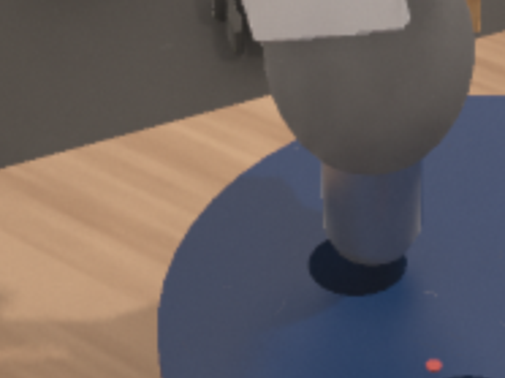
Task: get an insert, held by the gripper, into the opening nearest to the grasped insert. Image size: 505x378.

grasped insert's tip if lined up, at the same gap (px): x=356, y=244
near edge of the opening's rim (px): x=358, y=296
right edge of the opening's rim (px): x=406, y=261

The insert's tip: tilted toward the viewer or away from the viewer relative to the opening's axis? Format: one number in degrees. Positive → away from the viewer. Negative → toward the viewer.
-1
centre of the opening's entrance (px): x=357, y=263
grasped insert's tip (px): x=372, y=240
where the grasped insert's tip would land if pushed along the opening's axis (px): x=373, y=259
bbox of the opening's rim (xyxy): [308, 232, 406, 296]
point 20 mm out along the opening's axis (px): x=354, y=155
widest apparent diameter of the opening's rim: 99 px
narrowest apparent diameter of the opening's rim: 64 px
